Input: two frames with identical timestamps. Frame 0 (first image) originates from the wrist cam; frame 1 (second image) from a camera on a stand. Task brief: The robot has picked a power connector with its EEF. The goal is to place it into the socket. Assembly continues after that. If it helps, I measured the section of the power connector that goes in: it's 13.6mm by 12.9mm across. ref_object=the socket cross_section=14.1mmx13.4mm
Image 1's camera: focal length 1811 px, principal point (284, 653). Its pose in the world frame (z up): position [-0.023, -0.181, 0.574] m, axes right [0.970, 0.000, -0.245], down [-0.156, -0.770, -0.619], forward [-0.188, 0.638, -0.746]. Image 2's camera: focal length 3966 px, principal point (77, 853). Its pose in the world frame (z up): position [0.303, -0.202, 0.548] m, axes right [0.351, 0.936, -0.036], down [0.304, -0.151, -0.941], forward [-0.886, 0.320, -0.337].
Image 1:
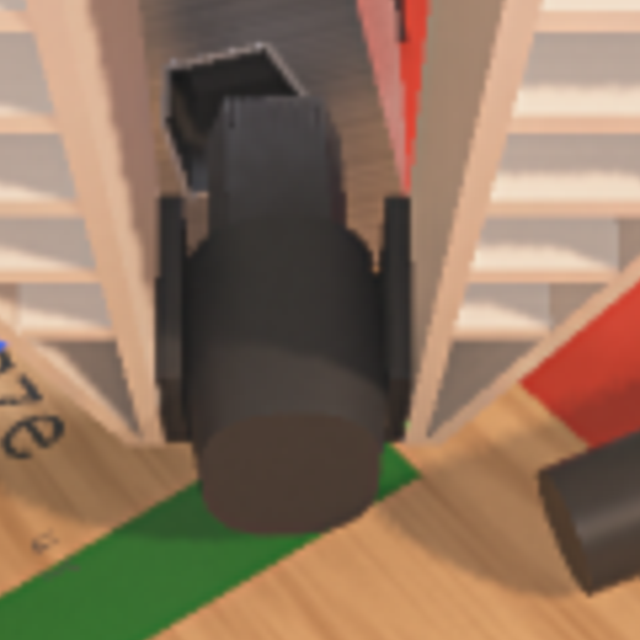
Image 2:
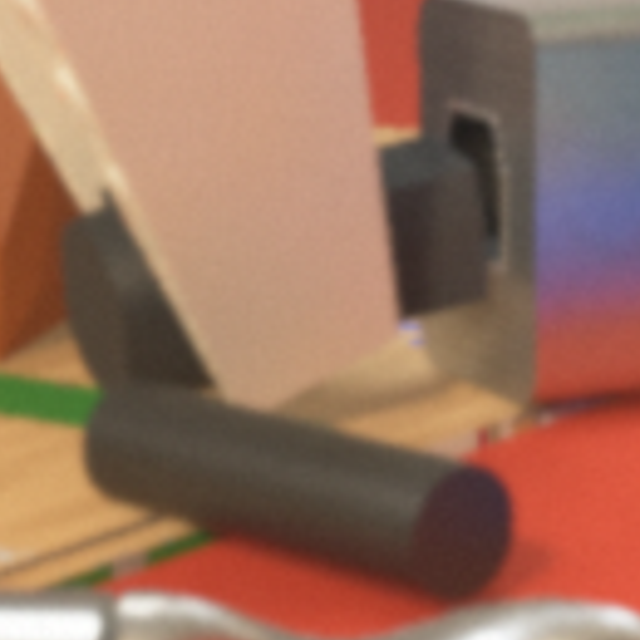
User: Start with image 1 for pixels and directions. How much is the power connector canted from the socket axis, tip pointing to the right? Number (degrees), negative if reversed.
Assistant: -3

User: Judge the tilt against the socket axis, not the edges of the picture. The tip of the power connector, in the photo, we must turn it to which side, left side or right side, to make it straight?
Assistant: right

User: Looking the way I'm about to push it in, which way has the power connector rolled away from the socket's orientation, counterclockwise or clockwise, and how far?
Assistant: Clockwise, 14°.

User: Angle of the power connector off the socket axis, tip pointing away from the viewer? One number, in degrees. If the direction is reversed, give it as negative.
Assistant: -9

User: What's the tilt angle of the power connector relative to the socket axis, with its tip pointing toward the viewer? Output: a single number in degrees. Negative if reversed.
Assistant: +9

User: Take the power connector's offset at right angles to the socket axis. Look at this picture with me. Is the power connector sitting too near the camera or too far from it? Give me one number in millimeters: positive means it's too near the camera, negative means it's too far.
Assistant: -1 mm
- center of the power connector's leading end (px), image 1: (273, 150)
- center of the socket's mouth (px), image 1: (236, 121)
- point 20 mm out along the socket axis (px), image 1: (232, 251)
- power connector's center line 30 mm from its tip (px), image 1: (286, 394)
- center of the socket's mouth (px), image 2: (472, 184)
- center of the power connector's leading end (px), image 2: (456, 210)
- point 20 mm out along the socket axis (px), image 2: (287, 204)
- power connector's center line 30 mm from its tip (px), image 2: (178, 289)
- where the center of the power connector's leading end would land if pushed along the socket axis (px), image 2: (487, 207)
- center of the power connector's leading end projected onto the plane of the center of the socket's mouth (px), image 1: (273, 129)

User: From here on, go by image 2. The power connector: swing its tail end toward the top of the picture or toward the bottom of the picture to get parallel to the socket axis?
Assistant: up

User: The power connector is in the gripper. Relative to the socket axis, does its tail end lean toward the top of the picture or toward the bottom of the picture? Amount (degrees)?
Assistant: down, 9°
